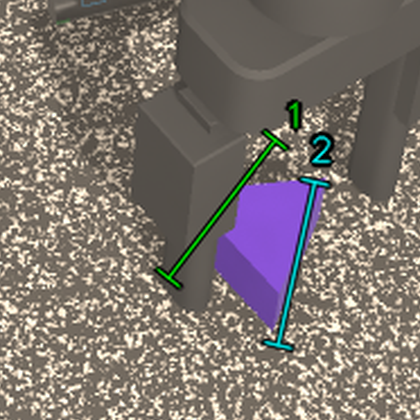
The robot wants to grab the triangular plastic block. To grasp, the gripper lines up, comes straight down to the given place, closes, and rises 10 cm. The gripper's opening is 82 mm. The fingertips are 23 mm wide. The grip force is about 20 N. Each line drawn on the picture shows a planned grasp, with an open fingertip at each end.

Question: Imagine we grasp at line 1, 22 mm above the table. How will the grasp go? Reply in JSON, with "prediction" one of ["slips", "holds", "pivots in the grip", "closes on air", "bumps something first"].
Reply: {"prediction": "slips"}
